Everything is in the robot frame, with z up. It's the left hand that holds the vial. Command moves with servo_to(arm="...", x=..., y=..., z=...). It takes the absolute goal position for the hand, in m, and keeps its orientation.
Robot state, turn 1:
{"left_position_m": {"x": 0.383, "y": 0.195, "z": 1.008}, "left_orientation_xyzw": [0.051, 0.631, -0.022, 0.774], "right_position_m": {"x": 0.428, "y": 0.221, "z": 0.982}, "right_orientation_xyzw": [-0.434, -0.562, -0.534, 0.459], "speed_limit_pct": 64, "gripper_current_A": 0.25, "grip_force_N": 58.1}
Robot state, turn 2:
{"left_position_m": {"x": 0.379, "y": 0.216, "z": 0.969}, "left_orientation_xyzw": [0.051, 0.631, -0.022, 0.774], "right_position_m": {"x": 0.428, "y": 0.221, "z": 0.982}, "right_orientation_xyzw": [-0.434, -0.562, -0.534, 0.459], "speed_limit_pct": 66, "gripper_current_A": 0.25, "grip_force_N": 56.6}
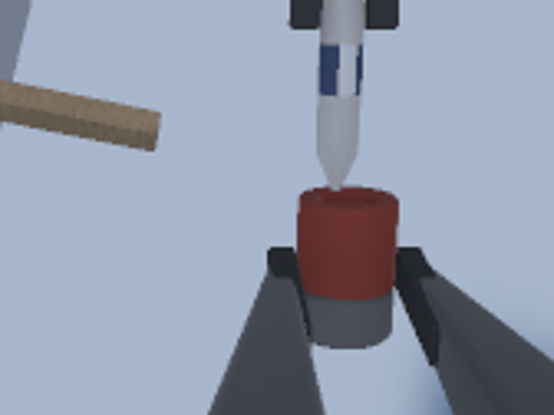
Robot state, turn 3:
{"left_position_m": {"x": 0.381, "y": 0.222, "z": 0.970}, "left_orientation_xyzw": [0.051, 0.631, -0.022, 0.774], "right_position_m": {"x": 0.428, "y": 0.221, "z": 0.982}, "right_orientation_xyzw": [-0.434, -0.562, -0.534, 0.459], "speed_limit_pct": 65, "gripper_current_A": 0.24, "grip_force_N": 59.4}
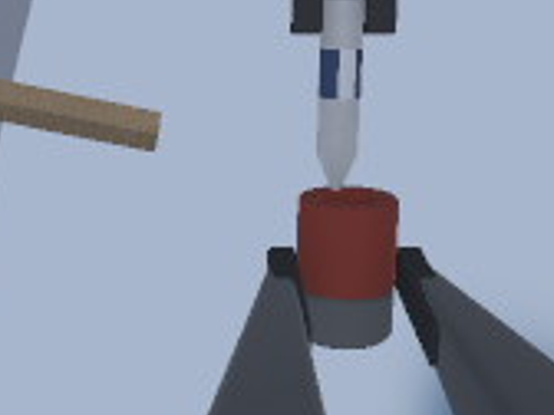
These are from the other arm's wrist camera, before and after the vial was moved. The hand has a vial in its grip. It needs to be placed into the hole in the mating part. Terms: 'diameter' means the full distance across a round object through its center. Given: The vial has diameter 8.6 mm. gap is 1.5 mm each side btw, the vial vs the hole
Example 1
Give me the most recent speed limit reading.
65%
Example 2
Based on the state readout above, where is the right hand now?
{"x": 0.428, "y": 0.221, "z": 0.982}
